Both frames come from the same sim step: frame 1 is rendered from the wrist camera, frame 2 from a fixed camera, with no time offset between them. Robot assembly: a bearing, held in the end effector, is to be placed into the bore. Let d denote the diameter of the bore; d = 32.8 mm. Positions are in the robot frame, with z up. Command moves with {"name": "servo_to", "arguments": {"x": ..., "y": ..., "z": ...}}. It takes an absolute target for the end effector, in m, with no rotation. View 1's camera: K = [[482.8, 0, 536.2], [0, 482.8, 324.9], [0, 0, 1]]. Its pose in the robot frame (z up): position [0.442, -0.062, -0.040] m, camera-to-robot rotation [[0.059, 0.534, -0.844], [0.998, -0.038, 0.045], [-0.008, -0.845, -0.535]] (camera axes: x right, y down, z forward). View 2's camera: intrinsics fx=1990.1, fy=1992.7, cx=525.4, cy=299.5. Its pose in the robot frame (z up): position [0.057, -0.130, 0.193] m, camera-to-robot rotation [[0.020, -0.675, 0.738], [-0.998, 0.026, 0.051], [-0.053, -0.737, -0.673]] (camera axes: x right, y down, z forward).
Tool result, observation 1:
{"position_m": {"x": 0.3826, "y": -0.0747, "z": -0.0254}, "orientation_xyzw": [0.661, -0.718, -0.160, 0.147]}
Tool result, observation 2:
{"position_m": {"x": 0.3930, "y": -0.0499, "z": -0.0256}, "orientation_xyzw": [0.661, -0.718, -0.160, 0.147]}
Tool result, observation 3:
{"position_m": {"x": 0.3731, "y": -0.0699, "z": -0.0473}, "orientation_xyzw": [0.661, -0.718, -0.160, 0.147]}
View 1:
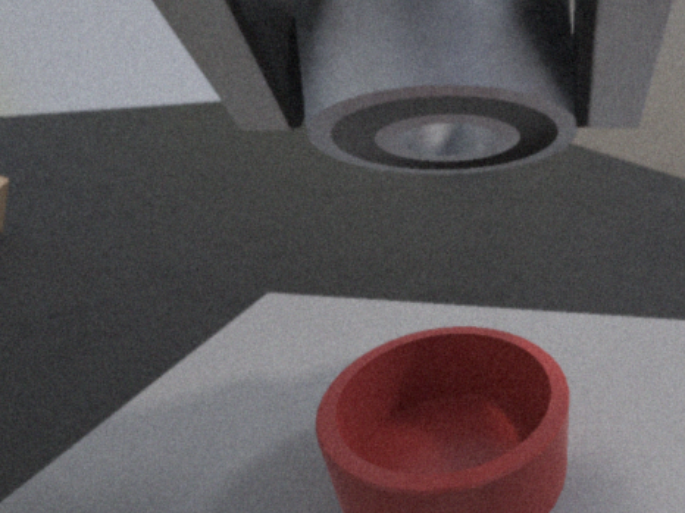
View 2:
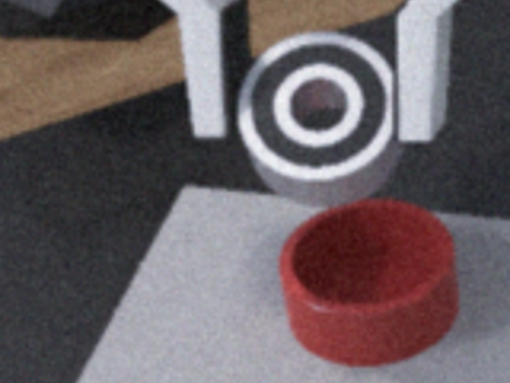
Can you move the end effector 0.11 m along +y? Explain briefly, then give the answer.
Now at {"x": 0.3731, "y": -0.0699, "z": -0.0473}
Move by {"x": 0.0000, "y": 0.1100, "z": 0.0000}
x: 0.3731 + 0.0000 = 0.3731
y: -0.0699 + 0.1100 = 0.0401
z: -0.0473 + 0.0000 = -0.0473
Answer: {"name": "servo_to", "arguments": {"x": 0.3731, "y": 0.0401, "z": -0.0473}}
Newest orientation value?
[0.661, -0.718, -0.160, 0.147]
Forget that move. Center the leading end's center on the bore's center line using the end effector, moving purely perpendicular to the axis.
{"name": "servo_to", "arguments": {"x": 0.3775, "y": -0.0737, "z": -0.0473}}
